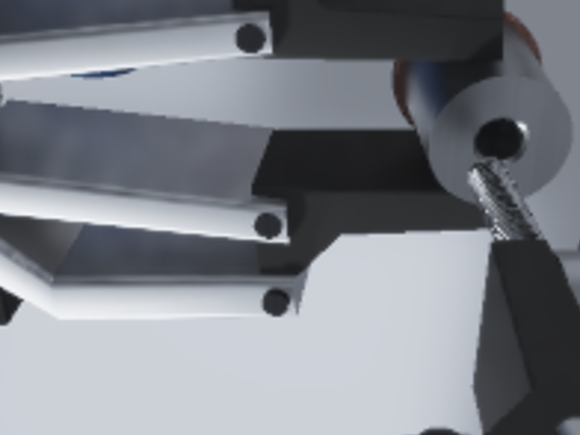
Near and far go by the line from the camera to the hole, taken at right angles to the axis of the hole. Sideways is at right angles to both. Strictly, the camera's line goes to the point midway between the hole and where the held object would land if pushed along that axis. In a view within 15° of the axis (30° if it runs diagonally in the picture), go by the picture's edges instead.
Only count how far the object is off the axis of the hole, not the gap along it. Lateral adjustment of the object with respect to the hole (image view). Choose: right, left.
Right

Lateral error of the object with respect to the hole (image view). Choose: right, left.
Left

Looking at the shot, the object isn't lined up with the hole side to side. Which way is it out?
Left
